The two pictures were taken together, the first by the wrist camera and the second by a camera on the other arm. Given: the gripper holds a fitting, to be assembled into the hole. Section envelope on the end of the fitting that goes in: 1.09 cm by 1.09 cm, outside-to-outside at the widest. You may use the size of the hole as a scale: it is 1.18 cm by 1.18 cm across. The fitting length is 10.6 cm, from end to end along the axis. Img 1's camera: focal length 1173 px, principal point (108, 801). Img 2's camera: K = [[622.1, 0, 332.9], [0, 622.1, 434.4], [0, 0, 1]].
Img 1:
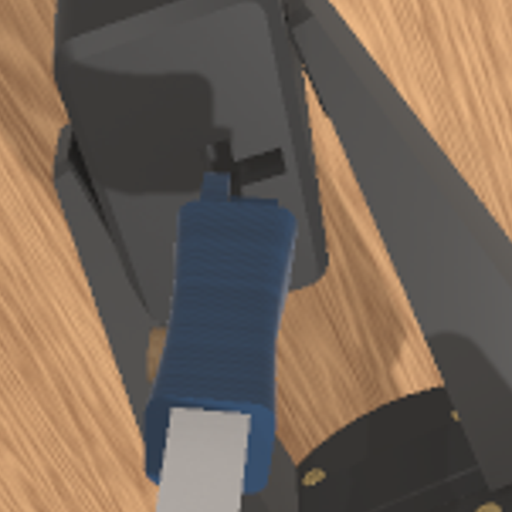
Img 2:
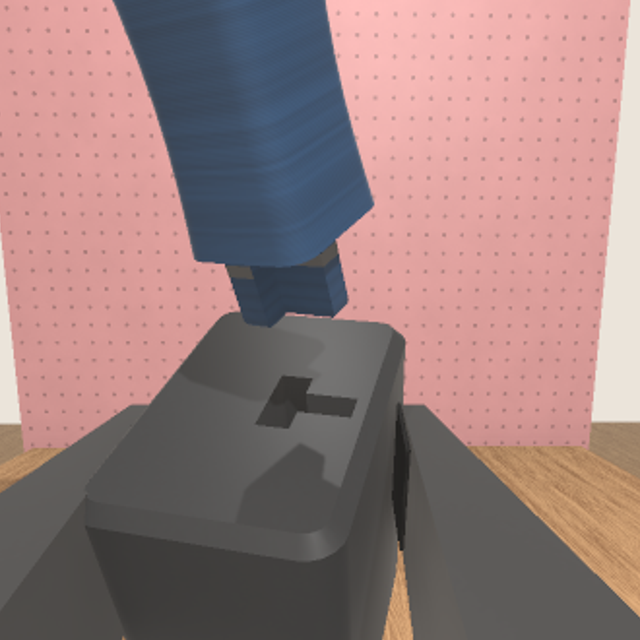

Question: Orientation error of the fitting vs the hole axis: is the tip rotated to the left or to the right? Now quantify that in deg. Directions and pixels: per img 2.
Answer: Right, 10°

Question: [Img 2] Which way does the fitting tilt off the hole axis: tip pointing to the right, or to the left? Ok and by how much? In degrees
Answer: Right, 10°

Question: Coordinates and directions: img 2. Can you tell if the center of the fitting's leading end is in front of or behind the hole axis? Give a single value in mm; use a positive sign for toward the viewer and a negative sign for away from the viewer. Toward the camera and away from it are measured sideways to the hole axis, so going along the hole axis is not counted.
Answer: -3

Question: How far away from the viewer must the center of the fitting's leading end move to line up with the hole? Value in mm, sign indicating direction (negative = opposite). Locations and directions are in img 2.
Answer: -3

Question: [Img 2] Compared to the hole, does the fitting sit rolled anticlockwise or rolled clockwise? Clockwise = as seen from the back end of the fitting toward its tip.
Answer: Clockwise

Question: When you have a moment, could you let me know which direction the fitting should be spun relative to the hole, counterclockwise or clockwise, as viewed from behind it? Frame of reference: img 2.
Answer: Counterclockwise

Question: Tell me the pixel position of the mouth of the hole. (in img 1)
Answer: (245, 171)

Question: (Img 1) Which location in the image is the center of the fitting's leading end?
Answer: (240, 206)

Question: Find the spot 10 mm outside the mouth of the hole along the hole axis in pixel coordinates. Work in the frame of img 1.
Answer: (249, 212)

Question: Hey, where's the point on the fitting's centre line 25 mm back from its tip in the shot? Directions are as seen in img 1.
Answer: (223, 335)

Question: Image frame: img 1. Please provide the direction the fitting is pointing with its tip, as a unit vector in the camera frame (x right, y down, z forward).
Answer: [0.14, -0.91, 0.39]

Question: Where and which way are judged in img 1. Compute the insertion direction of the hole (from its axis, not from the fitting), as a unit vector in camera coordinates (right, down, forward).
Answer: [0.00, -0.87, 0.49]

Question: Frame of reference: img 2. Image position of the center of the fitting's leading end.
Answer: (305, 307)

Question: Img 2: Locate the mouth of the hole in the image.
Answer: (311, 403)

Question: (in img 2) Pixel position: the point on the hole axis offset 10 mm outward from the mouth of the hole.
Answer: (306, 336)

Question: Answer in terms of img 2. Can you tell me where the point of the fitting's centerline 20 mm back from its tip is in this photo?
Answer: (260, 137)

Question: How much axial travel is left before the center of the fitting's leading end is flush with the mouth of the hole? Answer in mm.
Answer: 12 mm

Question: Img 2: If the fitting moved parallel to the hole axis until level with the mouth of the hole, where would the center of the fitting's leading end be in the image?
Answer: (311, 390)

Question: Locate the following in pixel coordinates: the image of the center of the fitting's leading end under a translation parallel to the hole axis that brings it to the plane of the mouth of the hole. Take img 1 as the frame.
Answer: (236, 155)
